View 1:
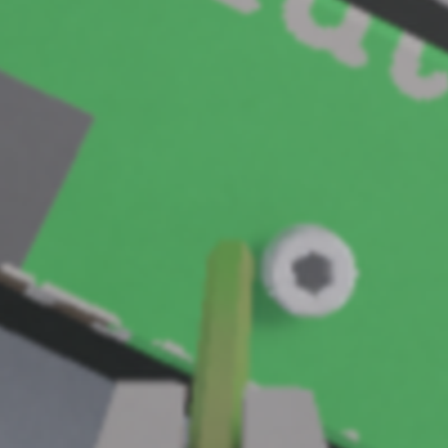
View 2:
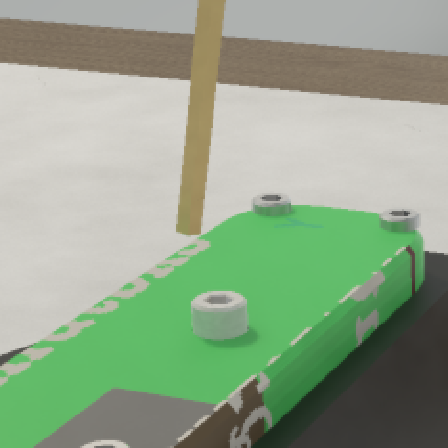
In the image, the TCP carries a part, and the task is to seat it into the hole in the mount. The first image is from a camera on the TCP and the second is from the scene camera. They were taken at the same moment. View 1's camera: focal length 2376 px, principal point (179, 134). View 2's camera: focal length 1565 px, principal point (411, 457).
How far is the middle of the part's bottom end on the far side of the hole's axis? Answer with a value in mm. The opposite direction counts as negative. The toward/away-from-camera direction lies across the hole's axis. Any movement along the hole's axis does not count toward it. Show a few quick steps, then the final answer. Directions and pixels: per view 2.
Tip at (188, 231), hole at (218, 299)
Gap along the axis ≈ 11.8 mm
Pushed straight in, it lands at (195, 323)
Its miss has a component of 22.5 px closer to the camera
Scale that way ≈ 2.95 px/mm
Offset = 22.5 / 2.95 = 7.6 mm
Answer: -7.6
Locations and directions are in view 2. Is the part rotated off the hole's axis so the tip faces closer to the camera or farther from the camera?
farther
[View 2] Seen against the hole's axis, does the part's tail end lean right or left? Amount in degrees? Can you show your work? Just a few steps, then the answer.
Tip at (188, 231)
20 mm back along its center line: (205, 69)
If it were straight, that would be at (176, 61)
The difference has a component of 27.9 px right
At about 8.98 px/mm, that's 27.9 / 8.98 = 3.1 mm
Its tail end leans asin(3.1 / 20) = 9° that way, so its tip points left
Answer: right, 9°
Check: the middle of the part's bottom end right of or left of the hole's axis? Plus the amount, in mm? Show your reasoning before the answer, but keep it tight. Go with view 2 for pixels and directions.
Tip at (188, 231), hole at (218, 299)
Gap along the axis ≈ 11.8 mm
Pushed straight in, it lands at (195, 323)
Its miss has a component of 25.4 px left
Scale that way ≈ 8.11 px/mm
Offset = 25.4 / 8.11 = 3.1 mm
Answer: left, 3.1 mm
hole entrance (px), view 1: (312, 273)
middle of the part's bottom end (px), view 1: (230, 257)
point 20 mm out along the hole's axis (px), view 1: (351, 308)
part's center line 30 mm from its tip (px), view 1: (220, 391)
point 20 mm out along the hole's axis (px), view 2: (209, 144)
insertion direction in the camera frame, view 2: [0.00, 0.89, 0.45]
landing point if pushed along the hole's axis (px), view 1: (214, 239)
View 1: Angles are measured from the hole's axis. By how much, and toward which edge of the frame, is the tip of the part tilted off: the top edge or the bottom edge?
9° toward the top edge
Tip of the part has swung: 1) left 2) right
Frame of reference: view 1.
2
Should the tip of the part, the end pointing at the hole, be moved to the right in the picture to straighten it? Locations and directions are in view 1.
No
